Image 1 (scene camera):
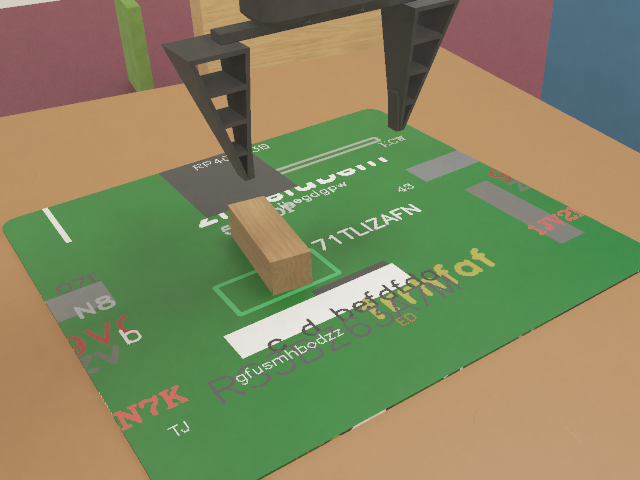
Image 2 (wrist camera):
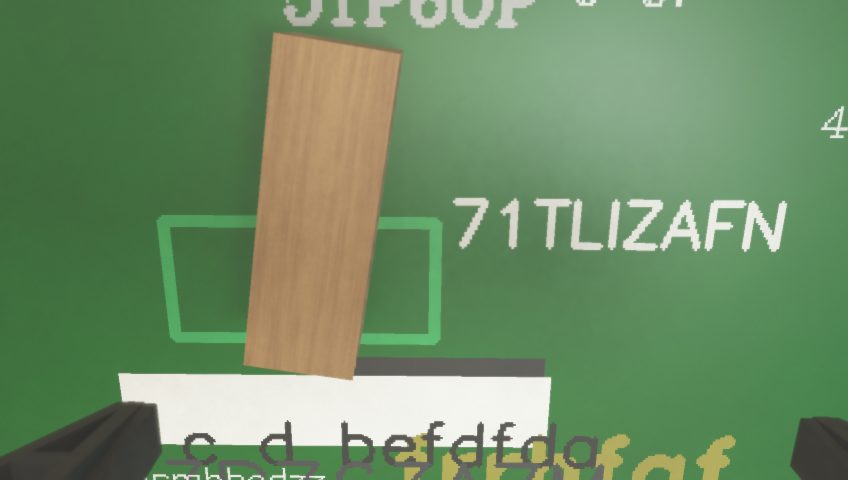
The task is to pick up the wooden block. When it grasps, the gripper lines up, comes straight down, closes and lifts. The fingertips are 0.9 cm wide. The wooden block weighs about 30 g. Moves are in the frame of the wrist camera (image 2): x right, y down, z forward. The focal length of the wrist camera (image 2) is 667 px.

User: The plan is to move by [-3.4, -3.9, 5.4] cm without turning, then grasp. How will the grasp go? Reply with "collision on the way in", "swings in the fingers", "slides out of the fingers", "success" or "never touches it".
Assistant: success

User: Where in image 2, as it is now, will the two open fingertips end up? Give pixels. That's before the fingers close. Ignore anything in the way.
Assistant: [105, 202] and [526, 212]

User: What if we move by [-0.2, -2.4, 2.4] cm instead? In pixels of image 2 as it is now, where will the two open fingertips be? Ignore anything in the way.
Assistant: [198, 267] and [715, 279]

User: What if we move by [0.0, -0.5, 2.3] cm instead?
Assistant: [207, 368] and [728, 380]
